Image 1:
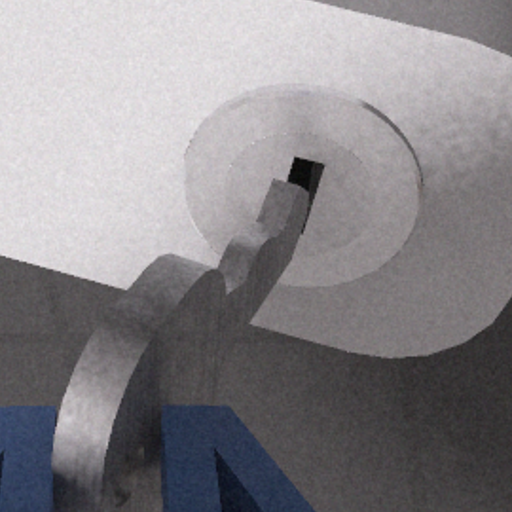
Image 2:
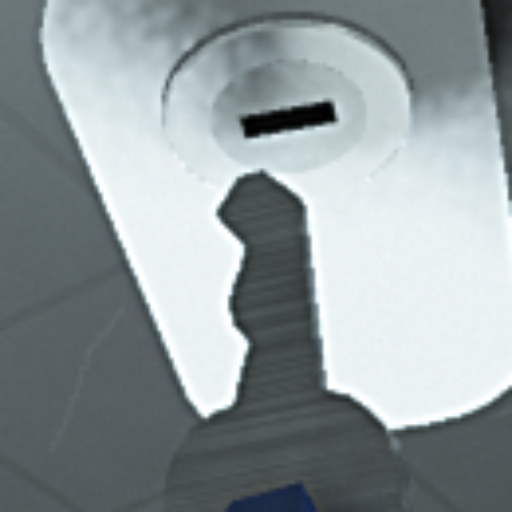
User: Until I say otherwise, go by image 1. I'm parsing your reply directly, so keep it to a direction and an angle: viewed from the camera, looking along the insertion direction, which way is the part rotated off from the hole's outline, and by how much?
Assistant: counterclockwise 8.9°
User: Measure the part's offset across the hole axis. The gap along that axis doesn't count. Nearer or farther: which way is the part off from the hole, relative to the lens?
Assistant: Nearer
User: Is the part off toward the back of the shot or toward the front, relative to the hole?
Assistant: Toward the front
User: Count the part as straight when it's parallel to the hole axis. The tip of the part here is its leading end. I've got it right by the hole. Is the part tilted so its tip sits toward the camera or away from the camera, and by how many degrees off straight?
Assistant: Tip away from the camera, 2.8°
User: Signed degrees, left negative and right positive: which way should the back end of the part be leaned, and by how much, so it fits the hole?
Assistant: +15.5°
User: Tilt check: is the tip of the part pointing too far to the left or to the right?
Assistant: right
